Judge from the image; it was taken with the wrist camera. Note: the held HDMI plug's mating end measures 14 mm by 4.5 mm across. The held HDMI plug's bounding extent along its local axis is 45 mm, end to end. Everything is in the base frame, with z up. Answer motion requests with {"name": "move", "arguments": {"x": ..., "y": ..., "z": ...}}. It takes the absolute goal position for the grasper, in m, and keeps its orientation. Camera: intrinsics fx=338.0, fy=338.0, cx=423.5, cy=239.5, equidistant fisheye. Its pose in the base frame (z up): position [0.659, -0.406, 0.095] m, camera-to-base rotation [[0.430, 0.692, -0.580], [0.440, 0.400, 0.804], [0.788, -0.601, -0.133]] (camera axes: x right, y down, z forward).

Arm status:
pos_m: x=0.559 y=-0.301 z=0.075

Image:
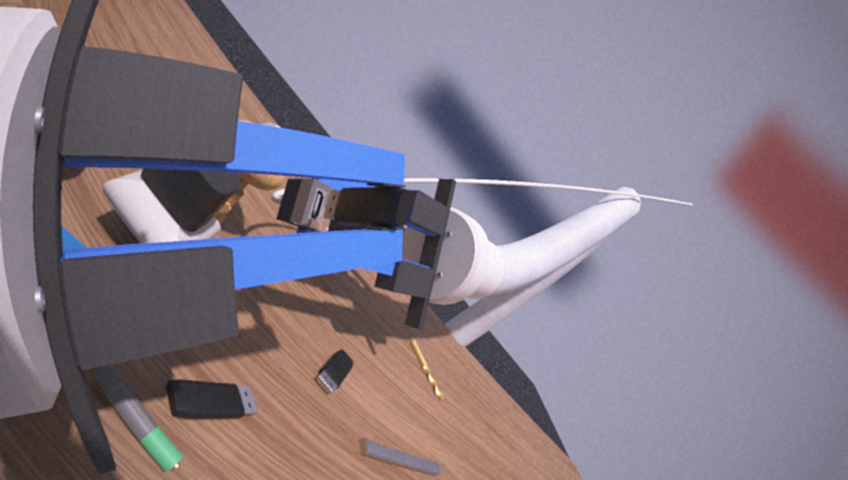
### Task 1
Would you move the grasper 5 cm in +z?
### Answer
{"name": "move", "arguments": {"x": 0.559, "y": -0.301, "z": 0.125}}
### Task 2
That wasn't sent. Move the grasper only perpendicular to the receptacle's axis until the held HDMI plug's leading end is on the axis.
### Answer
{"name": "move", "arguments": {"x": 0.559, "y": -0.299, "z": 0.075}}
